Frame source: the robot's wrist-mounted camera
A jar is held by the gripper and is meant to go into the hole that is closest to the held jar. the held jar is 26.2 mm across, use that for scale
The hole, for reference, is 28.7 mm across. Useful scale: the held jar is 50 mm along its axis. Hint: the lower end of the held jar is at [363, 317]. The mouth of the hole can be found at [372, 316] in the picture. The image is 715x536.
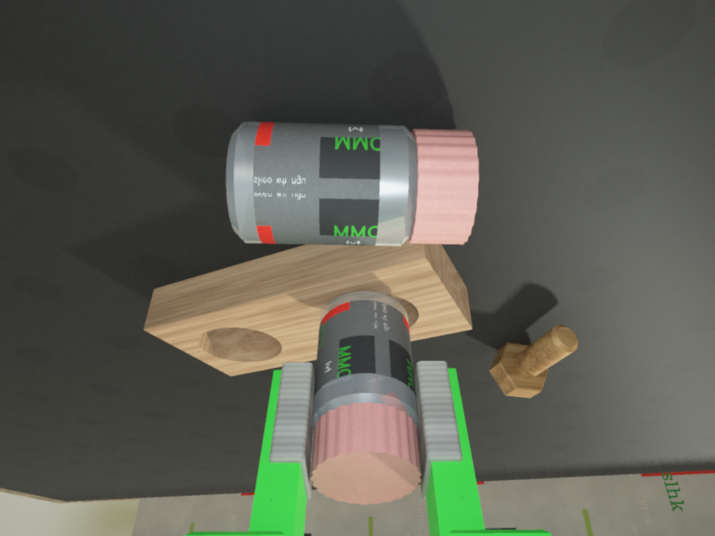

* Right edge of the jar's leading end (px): [400, 317]
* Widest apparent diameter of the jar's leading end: 74 px
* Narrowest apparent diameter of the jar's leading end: 51 px
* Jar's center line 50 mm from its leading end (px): [365, 479]
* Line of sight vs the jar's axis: 46.6 degrees
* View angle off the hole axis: 62.3 degrees
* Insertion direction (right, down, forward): [0.00, -0.84, 0.55]
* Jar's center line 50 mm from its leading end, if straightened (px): [364, 498]
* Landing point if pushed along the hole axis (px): [363, 308]

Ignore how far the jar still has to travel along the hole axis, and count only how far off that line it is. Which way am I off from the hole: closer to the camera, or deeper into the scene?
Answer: Closer to the camera.

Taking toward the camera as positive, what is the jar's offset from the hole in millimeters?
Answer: 5.4 mm

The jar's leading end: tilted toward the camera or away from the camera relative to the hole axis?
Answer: Away

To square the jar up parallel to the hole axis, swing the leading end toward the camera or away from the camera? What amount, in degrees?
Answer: Toward, 15.9 degrees
